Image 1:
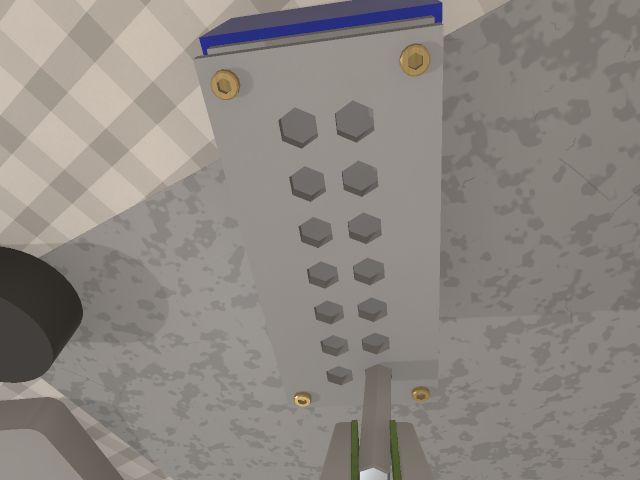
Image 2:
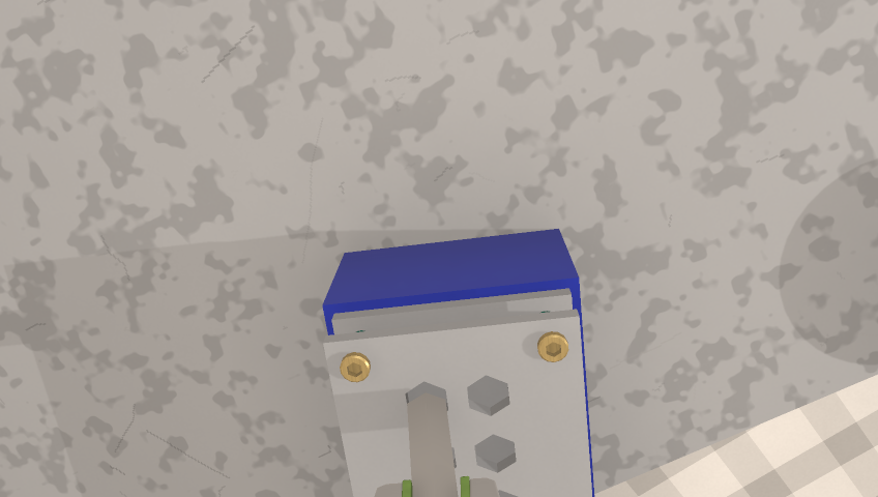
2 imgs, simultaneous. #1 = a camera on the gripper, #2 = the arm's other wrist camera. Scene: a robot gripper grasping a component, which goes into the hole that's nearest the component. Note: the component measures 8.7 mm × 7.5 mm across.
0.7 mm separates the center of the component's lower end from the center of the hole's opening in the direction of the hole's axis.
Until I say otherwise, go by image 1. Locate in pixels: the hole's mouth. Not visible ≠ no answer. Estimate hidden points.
[378, 374]
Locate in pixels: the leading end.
[378, 373]
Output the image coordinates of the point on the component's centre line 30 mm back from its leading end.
[374, 457]
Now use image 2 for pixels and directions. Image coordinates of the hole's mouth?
[427, 401]
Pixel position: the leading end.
[427, 408]
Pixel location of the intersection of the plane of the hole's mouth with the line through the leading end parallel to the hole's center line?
[427, 406]
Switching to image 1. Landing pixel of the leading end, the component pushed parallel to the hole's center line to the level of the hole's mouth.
[378, 371]
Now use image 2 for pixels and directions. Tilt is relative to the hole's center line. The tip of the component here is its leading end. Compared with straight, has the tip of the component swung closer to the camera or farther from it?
closer
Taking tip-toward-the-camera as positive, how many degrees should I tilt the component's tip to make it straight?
-8 degrees
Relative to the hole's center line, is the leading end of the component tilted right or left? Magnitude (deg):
Left, 6 deg
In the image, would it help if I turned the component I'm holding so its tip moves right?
Yes
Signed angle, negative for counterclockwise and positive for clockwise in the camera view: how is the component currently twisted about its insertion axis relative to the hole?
2°
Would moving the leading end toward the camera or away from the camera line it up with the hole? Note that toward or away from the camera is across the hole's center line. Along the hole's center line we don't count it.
Toward
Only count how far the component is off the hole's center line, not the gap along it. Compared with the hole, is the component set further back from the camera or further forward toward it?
Further back
